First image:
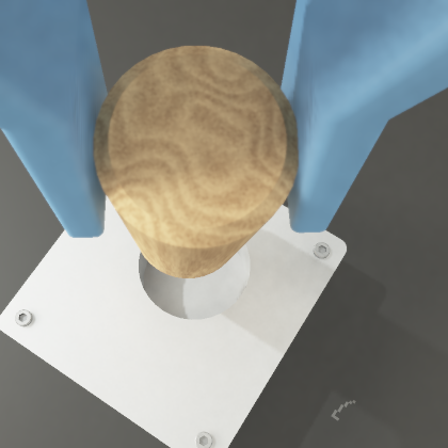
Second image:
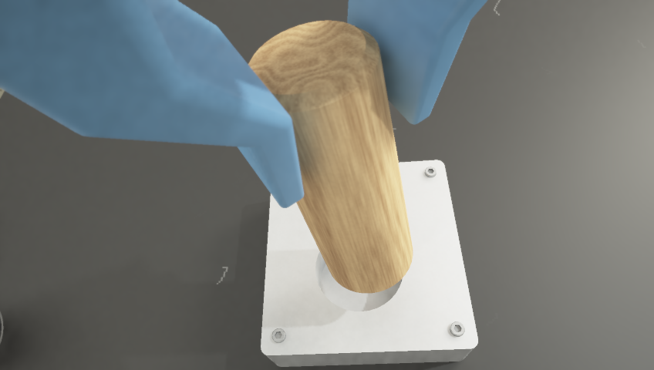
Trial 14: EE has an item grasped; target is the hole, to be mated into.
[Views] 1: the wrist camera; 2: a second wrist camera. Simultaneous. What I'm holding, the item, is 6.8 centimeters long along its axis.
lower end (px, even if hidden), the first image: [187, 225]
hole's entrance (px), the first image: [194, 264]
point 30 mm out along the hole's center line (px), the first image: [192, 224]
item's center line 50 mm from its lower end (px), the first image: [193, 176]
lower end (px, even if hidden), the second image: [370, 256]
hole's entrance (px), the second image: [358, 267]
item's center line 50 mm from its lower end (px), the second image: [330, 131]
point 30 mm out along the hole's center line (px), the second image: [355, 226]
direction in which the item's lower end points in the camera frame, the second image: [0.23, 0.63, 0.74]
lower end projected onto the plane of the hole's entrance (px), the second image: [370, 276]
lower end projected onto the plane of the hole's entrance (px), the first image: [189, 247]
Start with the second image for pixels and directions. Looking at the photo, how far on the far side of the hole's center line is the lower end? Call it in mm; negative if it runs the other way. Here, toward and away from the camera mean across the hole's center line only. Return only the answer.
-3.1
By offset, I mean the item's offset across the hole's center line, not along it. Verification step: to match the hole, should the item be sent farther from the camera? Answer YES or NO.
YES
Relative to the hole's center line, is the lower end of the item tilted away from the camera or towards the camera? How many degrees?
towards, 8 deg
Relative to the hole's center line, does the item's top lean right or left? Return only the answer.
left
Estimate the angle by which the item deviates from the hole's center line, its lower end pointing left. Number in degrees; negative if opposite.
-8
